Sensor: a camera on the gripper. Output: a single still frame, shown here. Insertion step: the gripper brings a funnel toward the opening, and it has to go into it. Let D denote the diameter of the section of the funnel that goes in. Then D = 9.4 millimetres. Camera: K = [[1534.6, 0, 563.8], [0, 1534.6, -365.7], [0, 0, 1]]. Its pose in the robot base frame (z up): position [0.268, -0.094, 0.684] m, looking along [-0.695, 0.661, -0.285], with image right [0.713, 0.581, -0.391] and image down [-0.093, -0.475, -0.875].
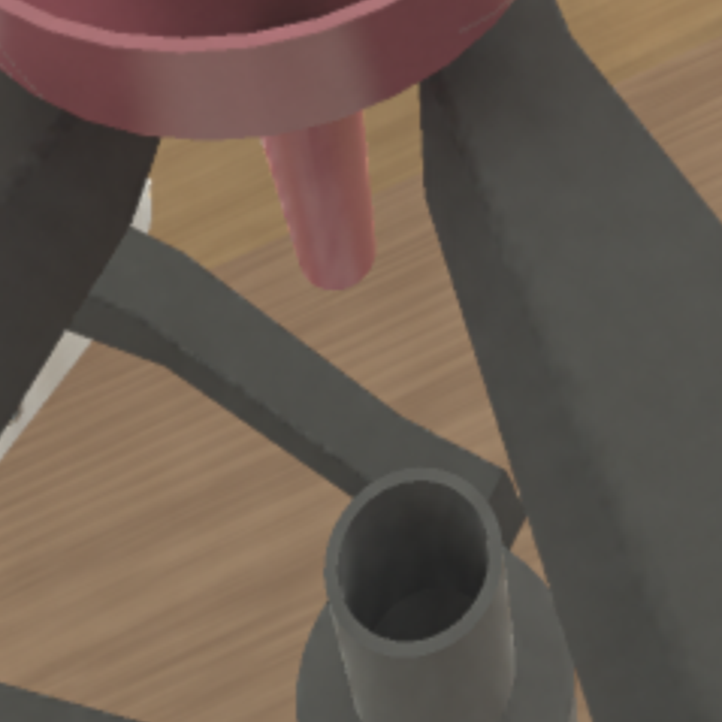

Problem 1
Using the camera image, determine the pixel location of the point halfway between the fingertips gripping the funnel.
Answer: (299, 11)
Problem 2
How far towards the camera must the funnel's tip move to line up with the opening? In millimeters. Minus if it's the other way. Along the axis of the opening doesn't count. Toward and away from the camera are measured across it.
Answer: -0.8
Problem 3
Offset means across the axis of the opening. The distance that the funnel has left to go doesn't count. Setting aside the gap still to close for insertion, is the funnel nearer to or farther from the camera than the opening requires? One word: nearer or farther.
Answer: nearer
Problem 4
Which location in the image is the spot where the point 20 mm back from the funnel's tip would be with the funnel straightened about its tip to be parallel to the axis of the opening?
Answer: (311, 118)
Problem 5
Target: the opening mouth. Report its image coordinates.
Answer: (413, 557)
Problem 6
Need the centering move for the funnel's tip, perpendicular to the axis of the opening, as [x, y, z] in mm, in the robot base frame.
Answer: [0.5, 2.0, -0.3]
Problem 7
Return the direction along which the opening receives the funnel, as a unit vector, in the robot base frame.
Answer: [-0.44, 0.00, -0.90]
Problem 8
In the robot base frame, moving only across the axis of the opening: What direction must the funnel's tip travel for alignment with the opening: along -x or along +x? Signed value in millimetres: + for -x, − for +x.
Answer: -0.5
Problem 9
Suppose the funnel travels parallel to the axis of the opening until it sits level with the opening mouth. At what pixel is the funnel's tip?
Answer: (399, 569)
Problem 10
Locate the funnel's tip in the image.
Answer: (337, 251)
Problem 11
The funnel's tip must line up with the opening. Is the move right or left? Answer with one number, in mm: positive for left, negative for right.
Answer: -1.9
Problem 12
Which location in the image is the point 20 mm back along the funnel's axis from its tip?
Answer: (318, 157)
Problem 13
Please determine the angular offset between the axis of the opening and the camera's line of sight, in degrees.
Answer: 26
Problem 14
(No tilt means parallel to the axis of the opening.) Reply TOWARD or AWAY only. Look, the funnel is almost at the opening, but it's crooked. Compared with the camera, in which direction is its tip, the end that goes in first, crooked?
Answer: AWAY
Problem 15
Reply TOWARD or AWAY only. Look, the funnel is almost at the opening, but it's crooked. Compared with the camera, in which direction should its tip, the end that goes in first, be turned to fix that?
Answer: TOWARD
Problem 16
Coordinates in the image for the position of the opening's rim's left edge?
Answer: (338, 581)
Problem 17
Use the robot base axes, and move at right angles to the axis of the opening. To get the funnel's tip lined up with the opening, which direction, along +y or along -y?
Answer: +y
